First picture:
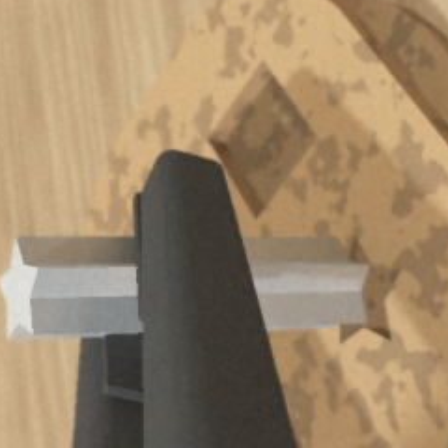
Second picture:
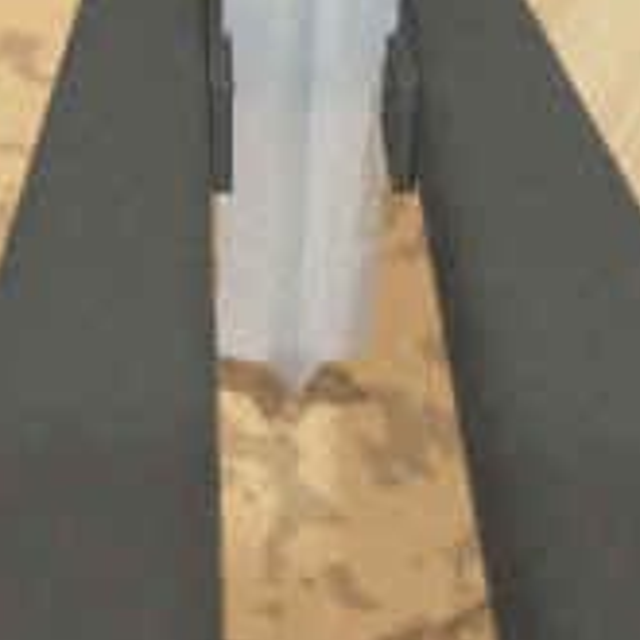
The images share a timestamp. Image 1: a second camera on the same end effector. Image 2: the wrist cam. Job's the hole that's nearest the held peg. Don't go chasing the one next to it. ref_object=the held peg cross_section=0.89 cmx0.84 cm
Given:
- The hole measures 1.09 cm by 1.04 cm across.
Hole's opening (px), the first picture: [360, 293]
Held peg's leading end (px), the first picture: [344, 285]
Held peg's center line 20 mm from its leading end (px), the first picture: [167, 288]
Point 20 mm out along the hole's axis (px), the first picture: [207, 284]
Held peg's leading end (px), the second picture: [293, 335]
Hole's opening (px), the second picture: [281, 365]
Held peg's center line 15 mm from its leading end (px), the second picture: [301, 154]
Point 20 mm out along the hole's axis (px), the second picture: [352, 145]
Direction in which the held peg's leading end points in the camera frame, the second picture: [0.00, 0.73, 0.68]
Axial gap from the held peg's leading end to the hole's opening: 2.1 mm
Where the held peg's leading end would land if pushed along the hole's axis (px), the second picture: [286, 357]
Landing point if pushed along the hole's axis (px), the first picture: [358, 286]
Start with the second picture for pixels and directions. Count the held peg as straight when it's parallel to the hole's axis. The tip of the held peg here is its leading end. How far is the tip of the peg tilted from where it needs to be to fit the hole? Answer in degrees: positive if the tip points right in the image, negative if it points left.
+10°
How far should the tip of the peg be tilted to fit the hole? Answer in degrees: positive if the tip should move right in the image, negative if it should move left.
-10°
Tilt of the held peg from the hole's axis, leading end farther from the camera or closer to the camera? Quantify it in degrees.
1° closer
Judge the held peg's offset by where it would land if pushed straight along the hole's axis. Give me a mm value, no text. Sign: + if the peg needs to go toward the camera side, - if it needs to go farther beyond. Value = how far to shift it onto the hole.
0.7
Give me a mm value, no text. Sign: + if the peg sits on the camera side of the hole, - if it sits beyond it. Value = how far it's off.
-0.7
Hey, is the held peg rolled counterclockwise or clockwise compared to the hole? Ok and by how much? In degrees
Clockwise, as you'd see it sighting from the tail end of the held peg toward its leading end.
1° counterclockwise
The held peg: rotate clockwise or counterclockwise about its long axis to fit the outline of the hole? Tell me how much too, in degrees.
1° clockwise
